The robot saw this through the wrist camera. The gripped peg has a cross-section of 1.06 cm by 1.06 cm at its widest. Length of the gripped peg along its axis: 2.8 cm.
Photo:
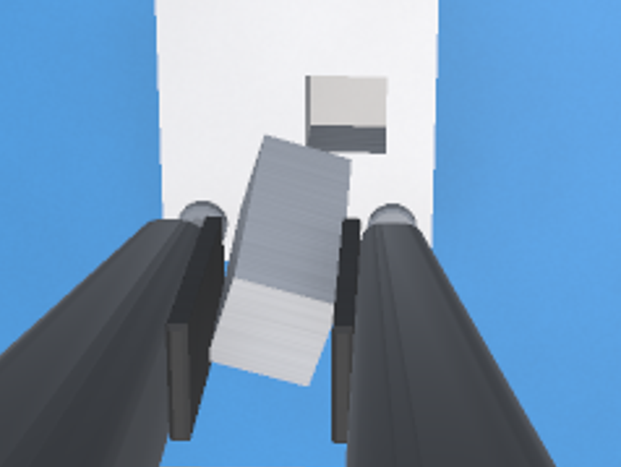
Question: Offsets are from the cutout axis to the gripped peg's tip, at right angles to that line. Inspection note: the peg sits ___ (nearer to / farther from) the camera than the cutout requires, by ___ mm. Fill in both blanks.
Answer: Farther from, 3 mm
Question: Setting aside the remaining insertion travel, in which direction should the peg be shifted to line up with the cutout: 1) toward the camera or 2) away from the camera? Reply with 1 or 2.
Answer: 1
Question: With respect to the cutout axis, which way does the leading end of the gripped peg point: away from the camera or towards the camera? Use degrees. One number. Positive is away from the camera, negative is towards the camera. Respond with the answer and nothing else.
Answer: -10
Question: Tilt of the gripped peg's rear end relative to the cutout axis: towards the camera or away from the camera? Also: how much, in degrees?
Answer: Away, 10°
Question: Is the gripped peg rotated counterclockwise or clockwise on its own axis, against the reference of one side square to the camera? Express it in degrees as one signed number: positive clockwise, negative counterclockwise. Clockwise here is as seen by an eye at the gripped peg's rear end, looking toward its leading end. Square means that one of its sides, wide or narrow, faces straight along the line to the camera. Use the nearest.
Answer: 9
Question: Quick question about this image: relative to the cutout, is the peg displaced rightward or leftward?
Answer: It's displaced leftward.
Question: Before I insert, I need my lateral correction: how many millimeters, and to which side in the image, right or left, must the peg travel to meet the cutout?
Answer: 5 mm, right
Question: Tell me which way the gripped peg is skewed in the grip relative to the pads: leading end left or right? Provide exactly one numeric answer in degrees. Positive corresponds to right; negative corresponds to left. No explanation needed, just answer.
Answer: 1
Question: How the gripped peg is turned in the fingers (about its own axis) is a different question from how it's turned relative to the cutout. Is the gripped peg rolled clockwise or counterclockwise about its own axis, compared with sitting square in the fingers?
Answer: Clockwise
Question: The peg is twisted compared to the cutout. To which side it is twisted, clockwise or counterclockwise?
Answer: Clockwise
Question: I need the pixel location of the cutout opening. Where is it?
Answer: (346,114)
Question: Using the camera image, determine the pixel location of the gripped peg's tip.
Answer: (295,183)
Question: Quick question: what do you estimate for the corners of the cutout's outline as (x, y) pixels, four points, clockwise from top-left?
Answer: (305,75), (387,76), (385,153), (305,152)
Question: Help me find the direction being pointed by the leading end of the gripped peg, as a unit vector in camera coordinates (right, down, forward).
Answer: [0.00, -0.44, 0.90]
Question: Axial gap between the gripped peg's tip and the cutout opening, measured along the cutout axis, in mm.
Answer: 20 mm
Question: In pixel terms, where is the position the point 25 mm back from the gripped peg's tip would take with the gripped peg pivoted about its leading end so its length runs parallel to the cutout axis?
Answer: (276,278)
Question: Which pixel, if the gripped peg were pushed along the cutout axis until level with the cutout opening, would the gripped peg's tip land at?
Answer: (307,126)
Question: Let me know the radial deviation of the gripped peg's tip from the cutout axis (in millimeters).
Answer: 6 mm
